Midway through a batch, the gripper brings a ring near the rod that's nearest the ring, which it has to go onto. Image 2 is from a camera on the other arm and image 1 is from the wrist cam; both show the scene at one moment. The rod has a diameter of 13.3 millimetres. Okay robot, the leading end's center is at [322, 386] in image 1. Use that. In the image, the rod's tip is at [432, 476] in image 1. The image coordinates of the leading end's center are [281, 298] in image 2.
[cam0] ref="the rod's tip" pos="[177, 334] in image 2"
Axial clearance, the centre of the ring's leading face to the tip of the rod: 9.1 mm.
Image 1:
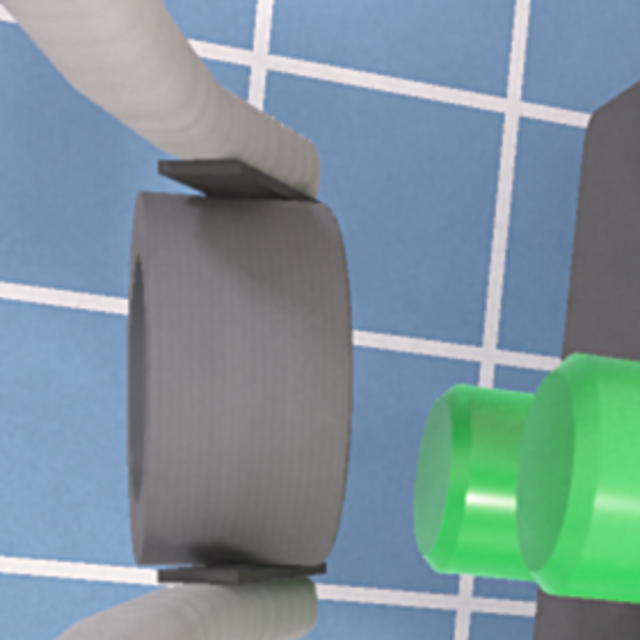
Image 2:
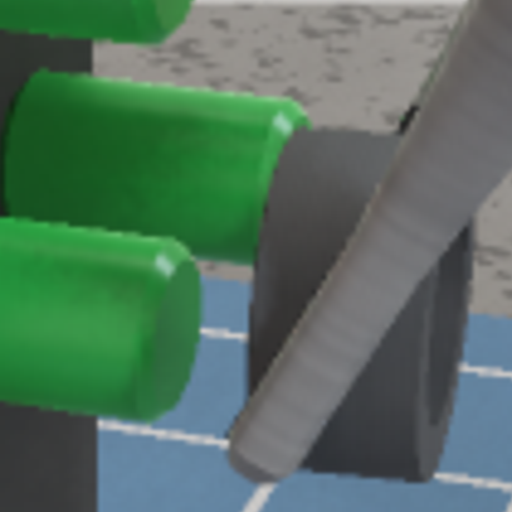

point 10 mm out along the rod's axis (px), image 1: [288, 459]
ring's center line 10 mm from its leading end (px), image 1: [162, 380]
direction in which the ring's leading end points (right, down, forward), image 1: [0.94, 0.00, 0.35]
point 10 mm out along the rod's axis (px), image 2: [310, 354]
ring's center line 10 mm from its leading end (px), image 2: [425, 311]
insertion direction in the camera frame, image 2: [-0.93, -0.20, 0.30]
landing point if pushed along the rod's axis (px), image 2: [156, 281]
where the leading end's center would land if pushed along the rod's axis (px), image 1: [459, 404]
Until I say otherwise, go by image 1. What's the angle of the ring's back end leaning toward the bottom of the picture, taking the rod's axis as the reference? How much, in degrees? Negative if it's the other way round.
5
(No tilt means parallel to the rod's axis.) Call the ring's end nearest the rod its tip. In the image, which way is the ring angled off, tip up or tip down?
Tip up
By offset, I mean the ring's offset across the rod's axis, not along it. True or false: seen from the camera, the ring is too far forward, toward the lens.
True
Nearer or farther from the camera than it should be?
nearer
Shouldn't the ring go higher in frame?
No
